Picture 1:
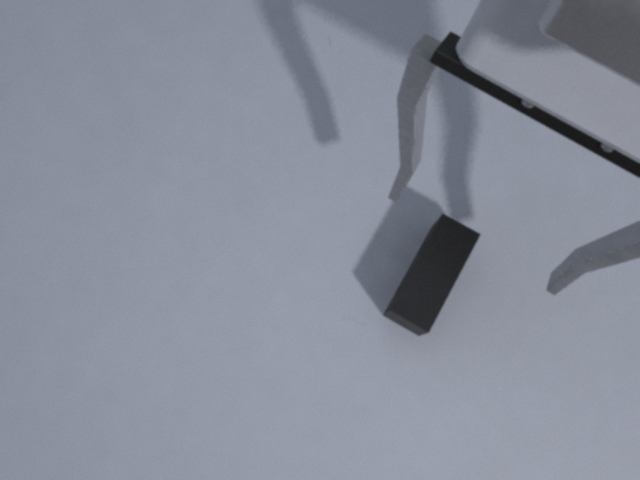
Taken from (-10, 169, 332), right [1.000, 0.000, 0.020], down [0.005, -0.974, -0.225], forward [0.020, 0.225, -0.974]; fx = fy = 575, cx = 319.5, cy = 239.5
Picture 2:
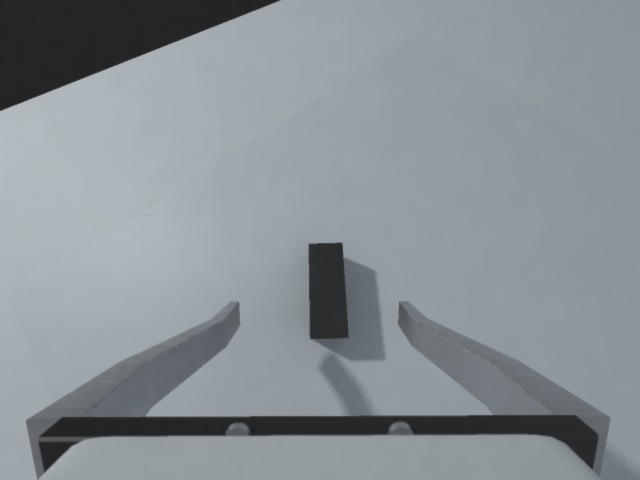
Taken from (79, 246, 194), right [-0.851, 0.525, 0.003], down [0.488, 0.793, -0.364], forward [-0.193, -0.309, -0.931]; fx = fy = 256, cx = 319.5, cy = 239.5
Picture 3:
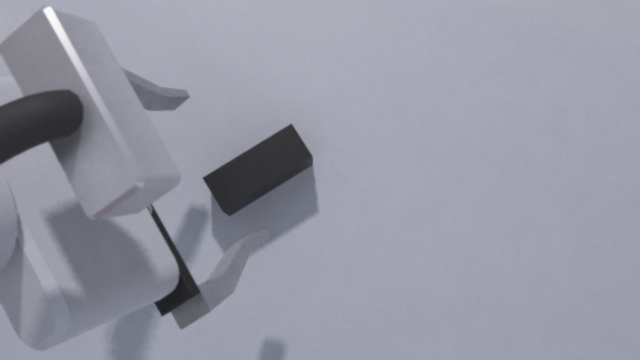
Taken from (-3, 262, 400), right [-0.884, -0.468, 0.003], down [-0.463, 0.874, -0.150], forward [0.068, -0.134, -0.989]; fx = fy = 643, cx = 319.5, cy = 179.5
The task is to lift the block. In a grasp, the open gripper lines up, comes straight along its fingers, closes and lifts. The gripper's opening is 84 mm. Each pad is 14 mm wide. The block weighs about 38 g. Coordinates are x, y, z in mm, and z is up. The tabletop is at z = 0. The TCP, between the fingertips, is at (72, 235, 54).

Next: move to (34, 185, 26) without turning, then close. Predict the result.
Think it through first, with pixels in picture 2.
Open fingertips: (268, 227) and (385, 227)
Their height above the table: 26 mm
Way in: clear.
Between the pads: nothing. They close 3 mm to the side of it.
Answer: The fingers miss it, and close on air.

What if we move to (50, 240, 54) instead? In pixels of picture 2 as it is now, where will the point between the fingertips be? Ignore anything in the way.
(358, 298)

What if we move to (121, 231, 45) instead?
(235, 358)

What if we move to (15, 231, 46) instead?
(395, 257)

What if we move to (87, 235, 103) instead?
(281, 323)

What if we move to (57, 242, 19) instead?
(343, 315)

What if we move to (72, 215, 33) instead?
(302, 287)

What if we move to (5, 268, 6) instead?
(422, 310)
